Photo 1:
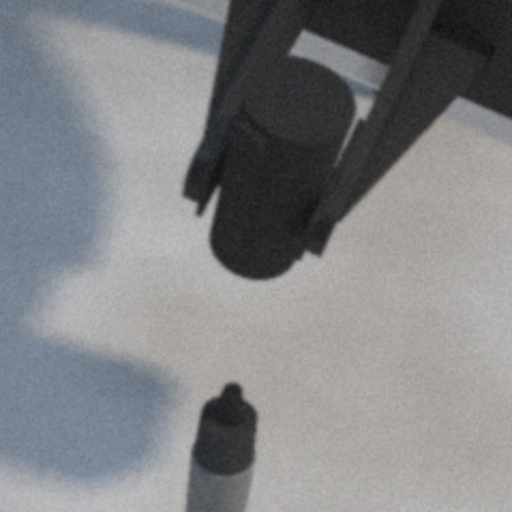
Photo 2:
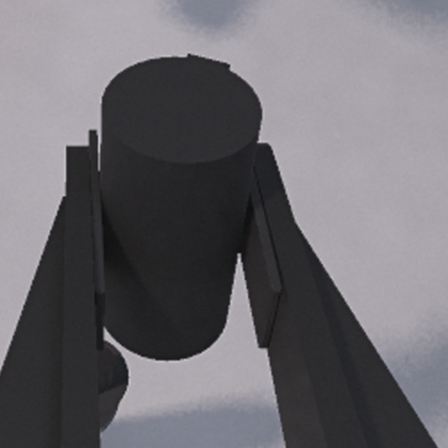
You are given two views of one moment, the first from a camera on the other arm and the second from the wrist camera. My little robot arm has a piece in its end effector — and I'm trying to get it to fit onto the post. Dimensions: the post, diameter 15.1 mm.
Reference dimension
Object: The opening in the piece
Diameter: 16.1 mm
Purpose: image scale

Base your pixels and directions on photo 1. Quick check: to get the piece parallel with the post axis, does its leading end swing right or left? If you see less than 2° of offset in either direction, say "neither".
right

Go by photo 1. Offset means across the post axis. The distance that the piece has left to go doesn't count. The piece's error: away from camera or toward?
Away from the camera.

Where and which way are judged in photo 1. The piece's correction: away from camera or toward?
Toward the camera.

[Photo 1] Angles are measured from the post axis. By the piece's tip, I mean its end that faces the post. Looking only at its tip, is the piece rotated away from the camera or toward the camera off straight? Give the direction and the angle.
Away from the camera, 18.3°

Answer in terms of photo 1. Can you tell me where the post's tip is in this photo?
(233, 389)

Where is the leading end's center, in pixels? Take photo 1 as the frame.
(254, 242)

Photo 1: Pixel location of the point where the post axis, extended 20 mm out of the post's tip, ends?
(242, 321)

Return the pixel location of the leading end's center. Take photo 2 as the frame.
(162, 304)

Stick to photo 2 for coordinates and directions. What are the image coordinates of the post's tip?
(102, 359)

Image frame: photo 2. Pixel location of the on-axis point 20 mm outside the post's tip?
(128, 321)

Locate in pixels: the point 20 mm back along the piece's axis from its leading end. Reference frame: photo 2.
(171, 206)

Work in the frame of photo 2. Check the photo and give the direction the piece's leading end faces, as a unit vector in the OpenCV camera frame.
[0.01, 0.77, 0.64]

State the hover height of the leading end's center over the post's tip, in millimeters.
37.2

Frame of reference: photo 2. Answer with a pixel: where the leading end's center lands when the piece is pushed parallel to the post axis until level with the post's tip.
(107, 379)

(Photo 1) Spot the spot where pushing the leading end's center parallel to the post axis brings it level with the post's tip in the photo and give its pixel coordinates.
(234, 378)

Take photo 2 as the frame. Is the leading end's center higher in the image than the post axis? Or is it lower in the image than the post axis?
lower

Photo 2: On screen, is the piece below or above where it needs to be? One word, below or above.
below
